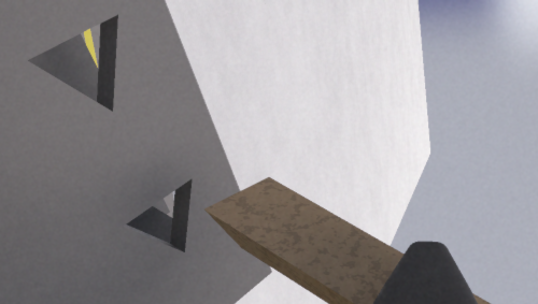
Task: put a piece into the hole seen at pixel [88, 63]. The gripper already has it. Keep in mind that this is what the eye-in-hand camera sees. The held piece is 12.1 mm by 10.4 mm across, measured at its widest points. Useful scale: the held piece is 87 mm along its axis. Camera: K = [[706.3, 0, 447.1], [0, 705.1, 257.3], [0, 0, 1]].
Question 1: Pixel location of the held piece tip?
(239, 211)
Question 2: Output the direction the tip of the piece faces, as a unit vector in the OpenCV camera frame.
[-0.80, -0.45, 0.39]
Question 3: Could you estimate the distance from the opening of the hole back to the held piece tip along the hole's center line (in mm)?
26.3 mm
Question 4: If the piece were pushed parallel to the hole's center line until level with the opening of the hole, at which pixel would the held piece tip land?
(135, 155)
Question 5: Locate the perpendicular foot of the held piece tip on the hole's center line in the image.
(198, 114)
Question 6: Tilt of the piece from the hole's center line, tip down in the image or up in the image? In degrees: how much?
up, 3°
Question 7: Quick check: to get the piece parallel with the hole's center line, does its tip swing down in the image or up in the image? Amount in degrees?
down, 3°
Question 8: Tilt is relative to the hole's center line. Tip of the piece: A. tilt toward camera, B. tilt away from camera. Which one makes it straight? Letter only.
B
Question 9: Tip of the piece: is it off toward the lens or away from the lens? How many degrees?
Toward the lens, 6°
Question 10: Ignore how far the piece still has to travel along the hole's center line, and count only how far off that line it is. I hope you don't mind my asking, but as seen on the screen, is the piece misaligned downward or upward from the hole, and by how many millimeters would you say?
Downward, 9.5 mm
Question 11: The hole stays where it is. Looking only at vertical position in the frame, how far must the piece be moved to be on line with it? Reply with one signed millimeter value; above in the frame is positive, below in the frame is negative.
+9.5 mm
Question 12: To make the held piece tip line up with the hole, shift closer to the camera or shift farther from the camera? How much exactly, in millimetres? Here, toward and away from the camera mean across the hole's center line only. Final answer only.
closer, 14.4 mm
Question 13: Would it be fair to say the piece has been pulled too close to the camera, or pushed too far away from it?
pushed
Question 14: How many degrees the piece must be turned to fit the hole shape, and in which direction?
13° counterclockwise
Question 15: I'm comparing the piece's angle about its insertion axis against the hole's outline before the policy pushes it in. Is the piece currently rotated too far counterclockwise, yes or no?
No.
